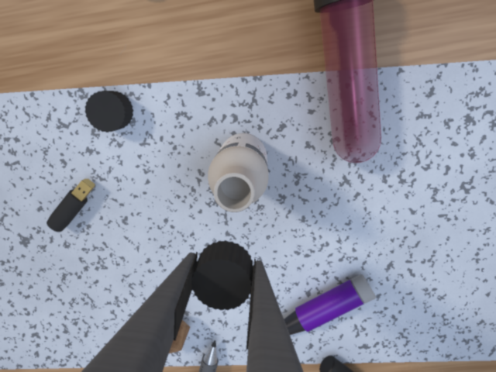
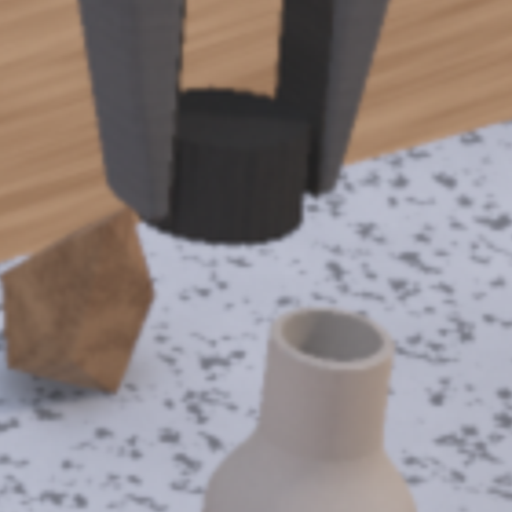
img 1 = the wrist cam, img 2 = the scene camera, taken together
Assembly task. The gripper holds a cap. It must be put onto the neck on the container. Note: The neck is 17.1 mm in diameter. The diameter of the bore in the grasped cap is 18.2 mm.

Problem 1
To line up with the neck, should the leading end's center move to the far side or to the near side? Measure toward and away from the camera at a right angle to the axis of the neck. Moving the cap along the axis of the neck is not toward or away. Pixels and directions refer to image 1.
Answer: near side
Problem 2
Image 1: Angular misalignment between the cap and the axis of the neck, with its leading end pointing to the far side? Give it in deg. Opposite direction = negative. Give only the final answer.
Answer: -5
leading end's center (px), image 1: (225, 265)
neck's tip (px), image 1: (234, 193)
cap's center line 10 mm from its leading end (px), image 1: (222, 278)
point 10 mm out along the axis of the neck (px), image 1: (232, 200)
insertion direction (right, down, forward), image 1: [0.05, -0.27, 0.96]
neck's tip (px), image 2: (331, 336)
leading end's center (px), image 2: (218, 213)
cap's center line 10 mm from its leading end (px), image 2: (222, 147)
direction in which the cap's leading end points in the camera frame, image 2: [-0.05, 0.97, 0.22]
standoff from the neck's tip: 0.0027 m
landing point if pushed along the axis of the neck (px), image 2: (216, 230)
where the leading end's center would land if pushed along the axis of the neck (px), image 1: (226, 262)
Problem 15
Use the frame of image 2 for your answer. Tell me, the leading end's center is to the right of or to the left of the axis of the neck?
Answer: left
